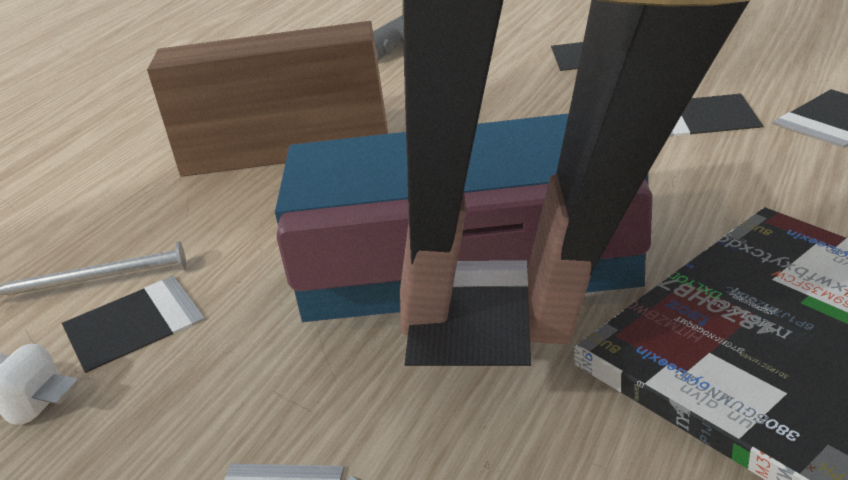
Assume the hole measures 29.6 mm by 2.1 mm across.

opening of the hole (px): (467, 233)
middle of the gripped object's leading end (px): (471, 262)
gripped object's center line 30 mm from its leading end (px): (468, 344)
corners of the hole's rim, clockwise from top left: (412, 236), (523, 224), (523, 230), (413, 242)
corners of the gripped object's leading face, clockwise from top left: (417, 261), (526, 260), (526, 263), (417, 264)
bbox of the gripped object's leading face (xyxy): [417, 260, 526, 264]
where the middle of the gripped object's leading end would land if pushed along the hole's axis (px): (468, 240)
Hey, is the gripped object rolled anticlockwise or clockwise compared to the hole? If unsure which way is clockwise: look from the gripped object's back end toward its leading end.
clockwise
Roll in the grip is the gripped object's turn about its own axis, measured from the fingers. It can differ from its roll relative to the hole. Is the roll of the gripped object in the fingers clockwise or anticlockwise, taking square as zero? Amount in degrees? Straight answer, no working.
anticlockwise, 10°
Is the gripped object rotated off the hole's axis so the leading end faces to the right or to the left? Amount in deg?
right, 6°
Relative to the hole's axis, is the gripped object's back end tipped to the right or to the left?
left
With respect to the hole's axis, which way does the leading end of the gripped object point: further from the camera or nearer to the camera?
nearer
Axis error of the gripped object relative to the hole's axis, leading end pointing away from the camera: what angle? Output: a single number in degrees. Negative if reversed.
-3
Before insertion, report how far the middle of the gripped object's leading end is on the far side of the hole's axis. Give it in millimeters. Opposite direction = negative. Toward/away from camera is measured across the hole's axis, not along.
2
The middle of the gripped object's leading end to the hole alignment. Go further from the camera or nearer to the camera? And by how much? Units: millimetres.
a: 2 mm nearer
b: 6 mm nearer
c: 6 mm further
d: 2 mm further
a
